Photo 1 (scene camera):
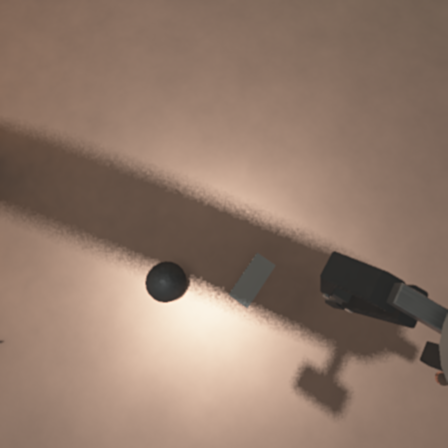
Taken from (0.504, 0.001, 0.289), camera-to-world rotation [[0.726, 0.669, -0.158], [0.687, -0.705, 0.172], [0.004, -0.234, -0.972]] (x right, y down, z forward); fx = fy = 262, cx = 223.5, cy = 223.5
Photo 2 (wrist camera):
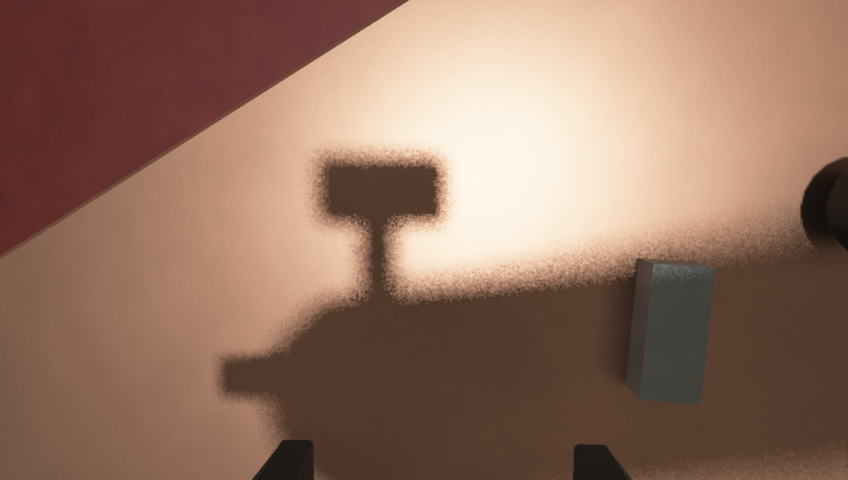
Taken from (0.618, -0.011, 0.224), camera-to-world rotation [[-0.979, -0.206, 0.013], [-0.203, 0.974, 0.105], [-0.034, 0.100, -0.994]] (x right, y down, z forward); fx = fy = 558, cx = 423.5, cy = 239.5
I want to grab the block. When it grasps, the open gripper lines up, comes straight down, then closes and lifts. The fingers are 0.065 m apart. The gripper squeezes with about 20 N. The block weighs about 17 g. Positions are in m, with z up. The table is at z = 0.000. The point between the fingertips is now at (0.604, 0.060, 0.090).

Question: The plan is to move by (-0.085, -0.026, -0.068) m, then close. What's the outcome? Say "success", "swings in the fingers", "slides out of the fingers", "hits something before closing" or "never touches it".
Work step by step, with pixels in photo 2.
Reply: Open fingertips: (595, 357) and (776, 359)
Their height above the table: 0.022 m
Way in: clear.
Between the pads: nothing. They close 0.005 m short of it.
Answer: never touches it

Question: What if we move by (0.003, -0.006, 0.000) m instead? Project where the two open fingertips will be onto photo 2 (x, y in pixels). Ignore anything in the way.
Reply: (306, 443) and (565, 447)
